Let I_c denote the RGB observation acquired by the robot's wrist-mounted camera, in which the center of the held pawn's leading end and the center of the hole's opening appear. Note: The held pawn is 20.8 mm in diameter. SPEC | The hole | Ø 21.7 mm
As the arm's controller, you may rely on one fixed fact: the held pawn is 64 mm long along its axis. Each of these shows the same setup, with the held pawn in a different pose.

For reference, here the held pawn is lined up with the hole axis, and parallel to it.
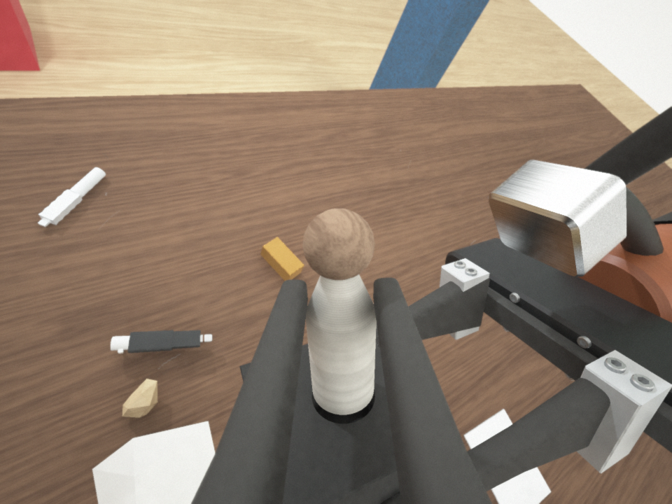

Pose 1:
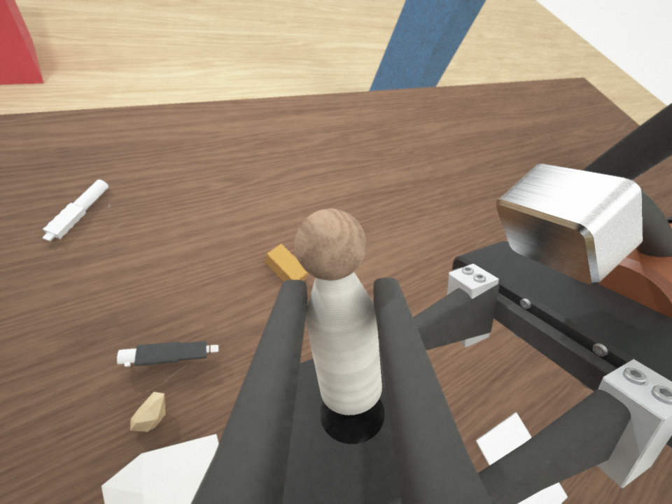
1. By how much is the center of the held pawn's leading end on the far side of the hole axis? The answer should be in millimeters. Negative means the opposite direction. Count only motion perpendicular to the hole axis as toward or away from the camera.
+4.7
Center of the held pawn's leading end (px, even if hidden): (351, 387)
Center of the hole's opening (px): (352, 412)

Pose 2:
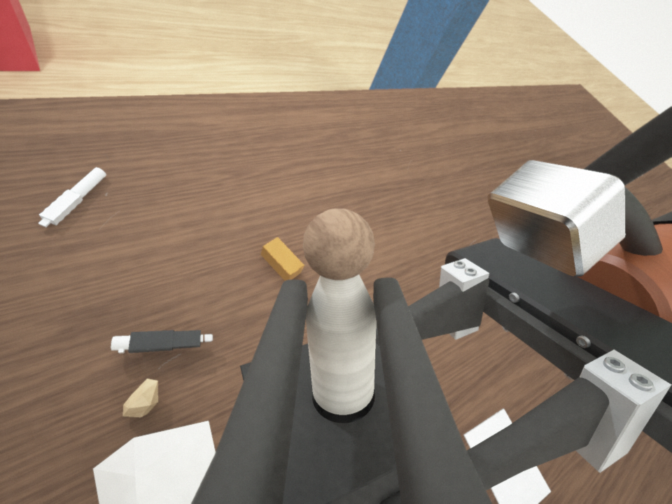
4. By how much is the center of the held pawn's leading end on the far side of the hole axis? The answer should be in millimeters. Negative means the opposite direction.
-0.4
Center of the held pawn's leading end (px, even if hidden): (343, 387)
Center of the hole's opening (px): (343, 393)

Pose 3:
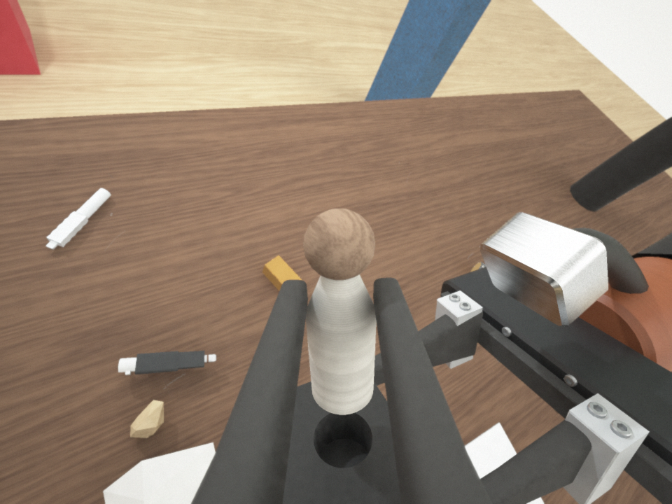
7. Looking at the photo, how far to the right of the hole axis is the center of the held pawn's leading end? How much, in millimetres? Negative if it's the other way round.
+0.5
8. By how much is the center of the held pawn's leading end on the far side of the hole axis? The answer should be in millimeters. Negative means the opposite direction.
+2.3
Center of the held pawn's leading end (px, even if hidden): (342, 387)
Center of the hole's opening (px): (342, 437)

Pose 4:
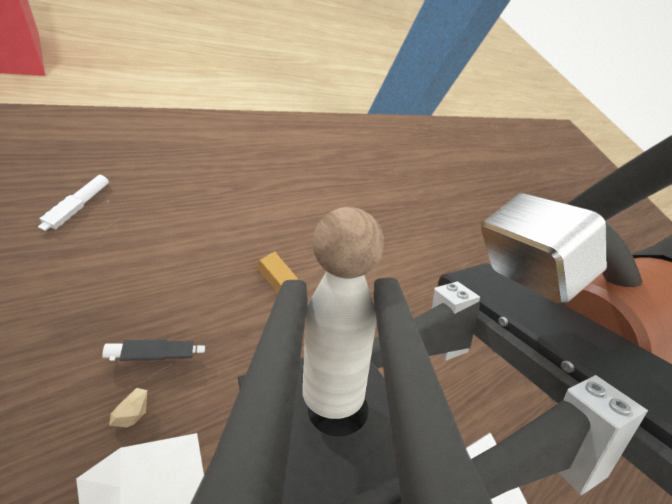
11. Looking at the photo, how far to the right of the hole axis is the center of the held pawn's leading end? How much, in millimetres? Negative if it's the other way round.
-1.7
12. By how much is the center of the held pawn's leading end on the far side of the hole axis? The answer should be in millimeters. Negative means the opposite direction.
-3.0
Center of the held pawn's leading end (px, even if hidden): (333, 392)
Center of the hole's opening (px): (338, 408)

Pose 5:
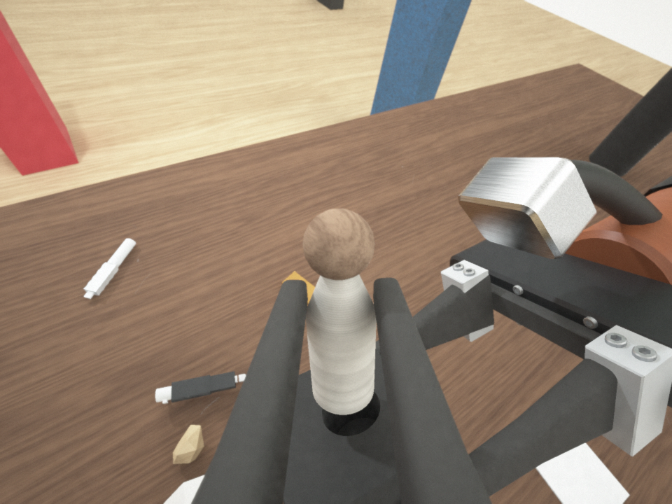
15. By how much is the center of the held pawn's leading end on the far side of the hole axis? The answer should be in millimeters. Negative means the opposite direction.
-2.8
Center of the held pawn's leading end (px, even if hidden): (343, 387)
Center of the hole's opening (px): (350, 408)

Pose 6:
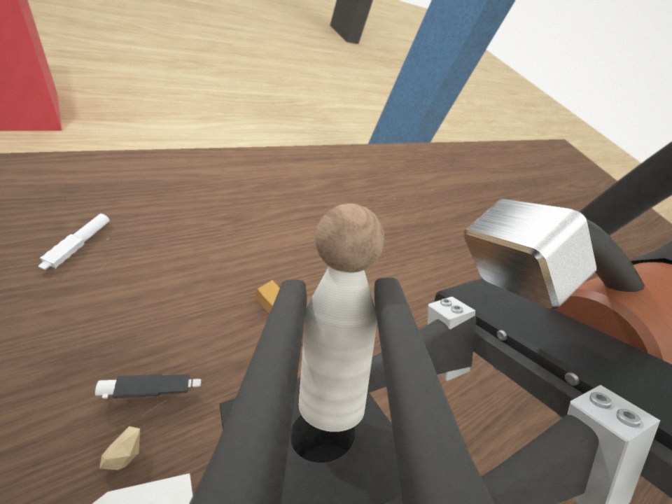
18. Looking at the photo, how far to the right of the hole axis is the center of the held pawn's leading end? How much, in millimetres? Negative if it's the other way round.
+3.4
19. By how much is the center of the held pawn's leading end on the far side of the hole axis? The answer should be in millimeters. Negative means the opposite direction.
-2.1
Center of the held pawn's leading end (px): (331, 406)
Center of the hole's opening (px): (322, 432)

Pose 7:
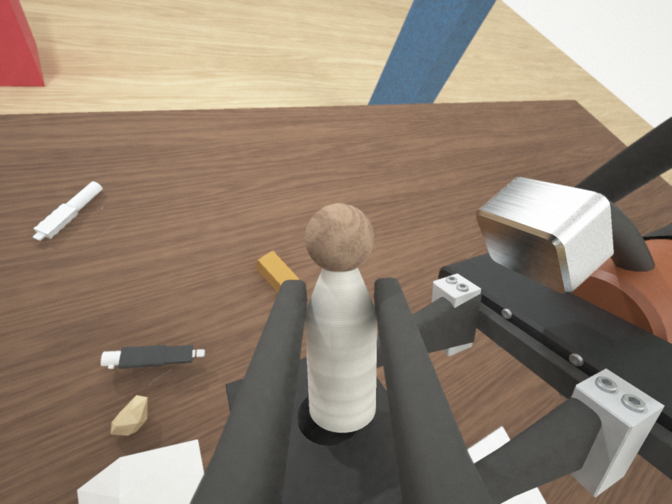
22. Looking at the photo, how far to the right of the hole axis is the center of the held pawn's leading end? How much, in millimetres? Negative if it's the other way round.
+4.4
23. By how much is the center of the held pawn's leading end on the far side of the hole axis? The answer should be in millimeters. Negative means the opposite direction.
-4.3
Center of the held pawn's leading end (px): (342, 407)
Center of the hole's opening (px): (329, 414)
